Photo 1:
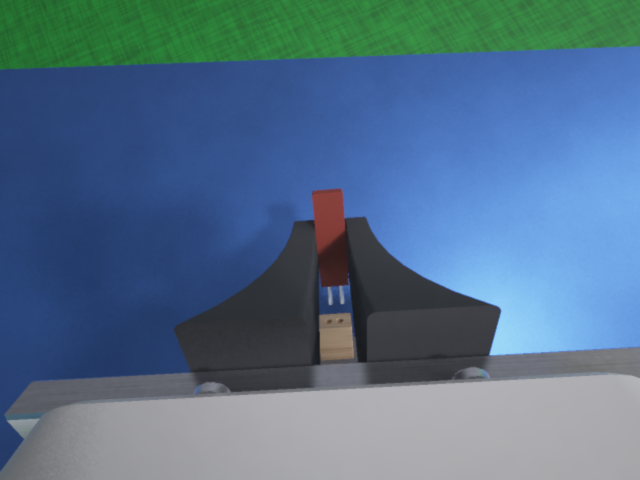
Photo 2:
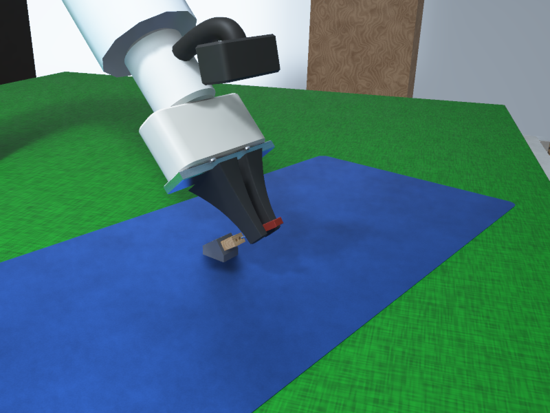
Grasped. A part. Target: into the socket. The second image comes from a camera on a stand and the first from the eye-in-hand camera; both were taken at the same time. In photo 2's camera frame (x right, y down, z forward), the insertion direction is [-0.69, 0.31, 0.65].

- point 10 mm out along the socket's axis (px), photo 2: [248, 235]
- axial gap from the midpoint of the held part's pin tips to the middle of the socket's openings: 6.5 mm
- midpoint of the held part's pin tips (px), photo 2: [243, 237]
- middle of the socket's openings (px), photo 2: [238, 239]
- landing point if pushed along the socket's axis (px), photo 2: [237, 239]
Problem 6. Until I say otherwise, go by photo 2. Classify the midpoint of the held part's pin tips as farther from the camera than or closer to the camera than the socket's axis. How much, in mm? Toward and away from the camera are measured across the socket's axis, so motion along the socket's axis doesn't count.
1.3 mm closer
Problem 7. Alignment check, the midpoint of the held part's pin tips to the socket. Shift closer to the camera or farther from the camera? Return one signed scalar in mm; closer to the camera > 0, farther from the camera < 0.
-1.3
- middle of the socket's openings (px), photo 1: [333, 320]
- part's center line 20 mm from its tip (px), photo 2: [263, 228]
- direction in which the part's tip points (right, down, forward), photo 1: [0.08, 0.92, 0.38]
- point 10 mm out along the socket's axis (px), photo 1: [331, 293]
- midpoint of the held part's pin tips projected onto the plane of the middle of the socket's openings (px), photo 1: [337, 320]
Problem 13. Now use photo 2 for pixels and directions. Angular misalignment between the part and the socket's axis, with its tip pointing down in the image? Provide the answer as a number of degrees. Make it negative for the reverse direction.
0
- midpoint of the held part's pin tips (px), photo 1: [336, 303]
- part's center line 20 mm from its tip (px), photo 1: [331, 242]
